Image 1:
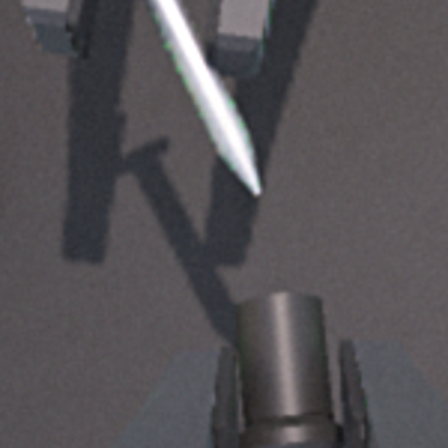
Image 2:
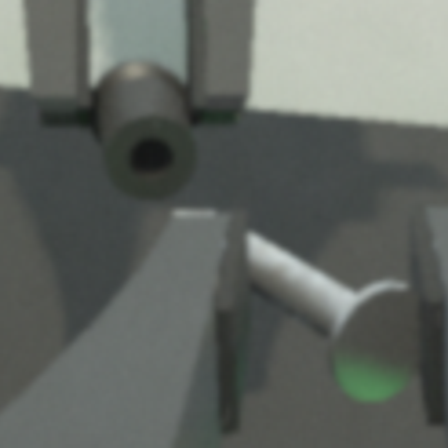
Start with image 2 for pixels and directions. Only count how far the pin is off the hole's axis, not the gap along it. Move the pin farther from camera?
No
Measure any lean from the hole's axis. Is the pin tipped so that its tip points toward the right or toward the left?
Its tip points toward the left.
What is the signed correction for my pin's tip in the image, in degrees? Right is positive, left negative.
21°
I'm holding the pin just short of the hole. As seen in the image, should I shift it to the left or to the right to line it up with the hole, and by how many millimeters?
To the left, 1.2 mm
